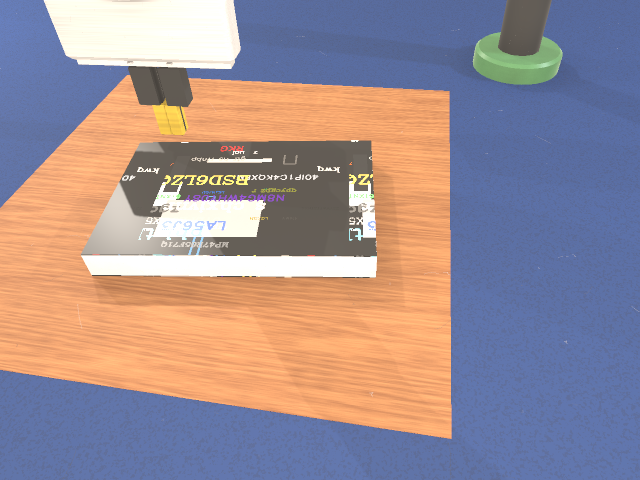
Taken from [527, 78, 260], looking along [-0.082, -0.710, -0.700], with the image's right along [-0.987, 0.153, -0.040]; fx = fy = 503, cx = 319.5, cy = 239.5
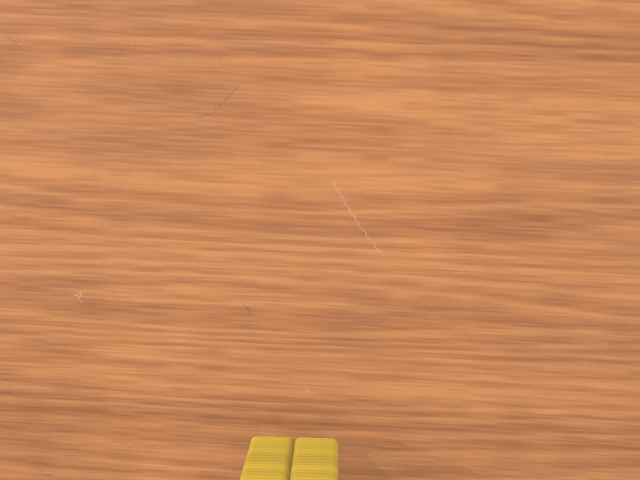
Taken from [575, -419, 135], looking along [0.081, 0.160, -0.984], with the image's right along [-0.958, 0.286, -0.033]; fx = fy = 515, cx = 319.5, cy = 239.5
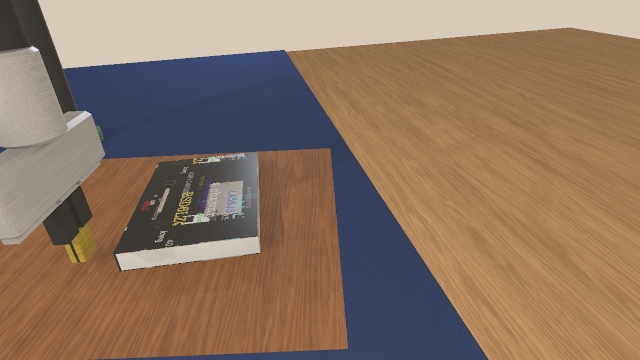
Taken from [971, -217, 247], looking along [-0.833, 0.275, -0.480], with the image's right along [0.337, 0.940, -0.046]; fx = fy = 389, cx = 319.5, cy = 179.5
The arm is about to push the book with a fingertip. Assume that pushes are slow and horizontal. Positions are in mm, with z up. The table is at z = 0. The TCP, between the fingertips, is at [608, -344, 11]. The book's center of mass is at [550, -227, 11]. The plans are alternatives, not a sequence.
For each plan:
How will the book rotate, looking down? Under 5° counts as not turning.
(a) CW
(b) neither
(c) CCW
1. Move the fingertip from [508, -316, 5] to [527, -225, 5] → a
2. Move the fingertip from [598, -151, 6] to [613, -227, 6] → a
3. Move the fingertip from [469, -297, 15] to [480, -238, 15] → a
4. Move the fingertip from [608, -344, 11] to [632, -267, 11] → c
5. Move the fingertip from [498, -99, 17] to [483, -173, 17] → c
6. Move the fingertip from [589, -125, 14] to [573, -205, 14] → a
